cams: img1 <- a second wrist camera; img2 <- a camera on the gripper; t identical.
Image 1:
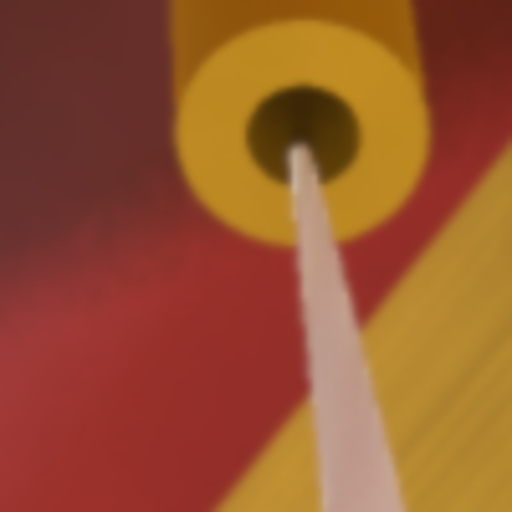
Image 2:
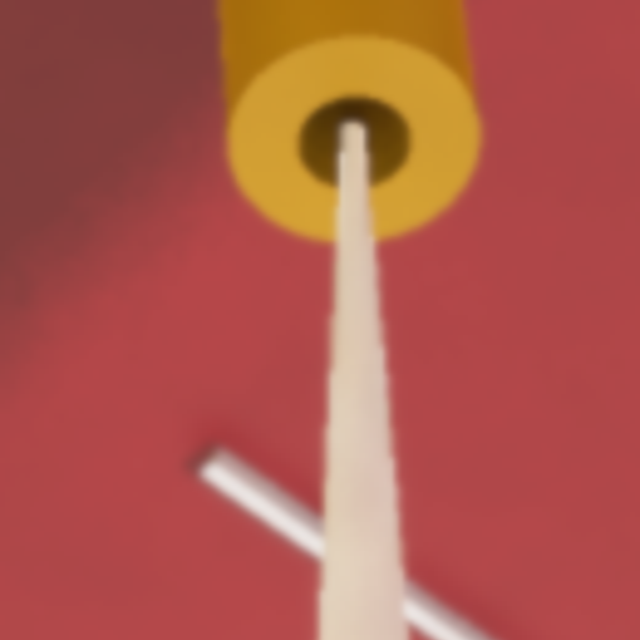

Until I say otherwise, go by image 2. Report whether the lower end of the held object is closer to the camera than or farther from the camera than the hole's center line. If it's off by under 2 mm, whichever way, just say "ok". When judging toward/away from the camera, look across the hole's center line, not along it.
ok
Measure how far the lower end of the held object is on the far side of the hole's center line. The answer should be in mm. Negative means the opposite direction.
-1
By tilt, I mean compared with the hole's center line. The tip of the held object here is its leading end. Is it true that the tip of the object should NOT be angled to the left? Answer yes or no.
no
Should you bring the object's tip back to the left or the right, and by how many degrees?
The left, 3°
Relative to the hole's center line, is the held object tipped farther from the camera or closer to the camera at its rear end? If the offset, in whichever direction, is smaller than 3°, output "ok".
ok
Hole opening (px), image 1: (303, 137)
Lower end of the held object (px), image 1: (300, 155)
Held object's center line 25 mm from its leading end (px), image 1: (351, 440)
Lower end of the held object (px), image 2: (352, 131)
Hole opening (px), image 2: (354, 143)
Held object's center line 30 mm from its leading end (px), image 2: (361, 548)
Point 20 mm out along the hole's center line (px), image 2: (380, 411)
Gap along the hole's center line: 0 mm
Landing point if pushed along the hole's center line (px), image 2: (352, 128)
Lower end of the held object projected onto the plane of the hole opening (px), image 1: (300, 153)
